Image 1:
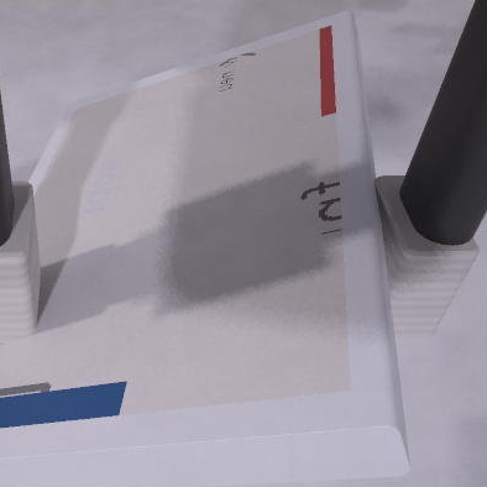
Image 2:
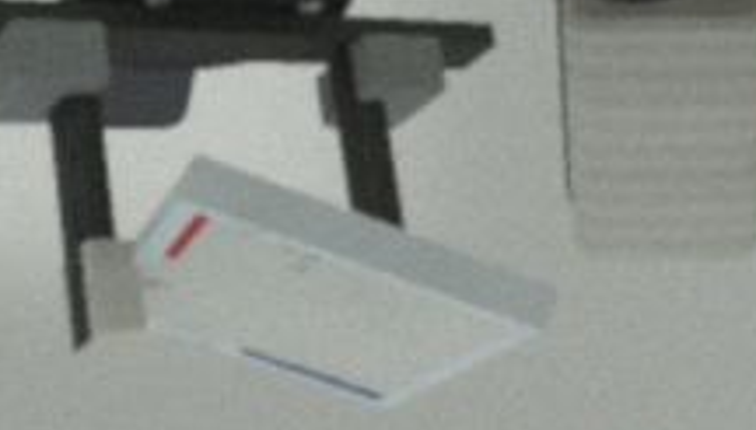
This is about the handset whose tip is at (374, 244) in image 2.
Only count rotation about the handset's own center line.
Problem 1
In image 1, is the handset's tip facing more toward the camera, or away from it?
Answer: Away

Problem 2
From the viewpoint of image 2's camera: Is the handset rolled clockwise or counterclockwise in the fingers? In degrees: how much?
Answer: Clockwise, 24°

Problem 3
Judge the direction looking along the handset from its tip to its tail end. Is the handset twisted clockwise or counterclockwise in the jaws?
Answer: Clockwise

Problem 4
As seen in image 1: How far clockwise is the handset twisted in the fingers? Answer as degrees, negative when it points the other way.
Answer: -24

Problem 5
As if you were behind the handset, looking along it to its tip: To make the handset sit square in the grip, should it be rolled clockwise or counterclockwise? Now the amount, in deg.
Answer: Clockwise, 24°
